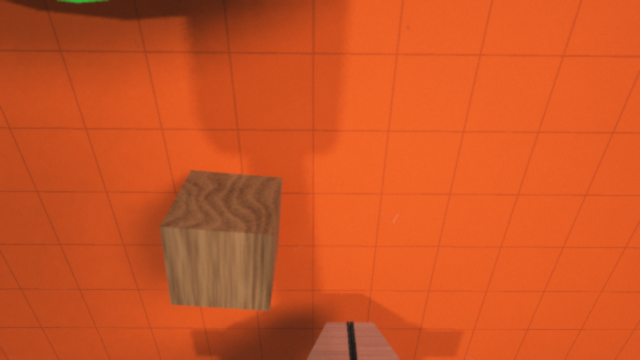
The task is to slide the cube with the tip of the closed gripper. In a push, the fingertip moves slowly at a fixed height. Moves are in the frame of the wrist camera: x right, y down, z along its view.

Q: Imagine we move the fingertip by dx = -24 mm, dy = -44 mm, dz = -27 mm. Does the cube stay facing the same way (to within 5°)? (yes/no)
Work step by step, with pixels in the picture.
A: The push goes from (348, 338) to (253, 193).
In the picture, it goes mostly up.
The center of mass is at (229, 238). Projected to the push's height, it's at (226, 247).
The push's line passes right of the center of mass.
Pushing up, right of the center of mass, turns it counterclockwise.
Answer: no
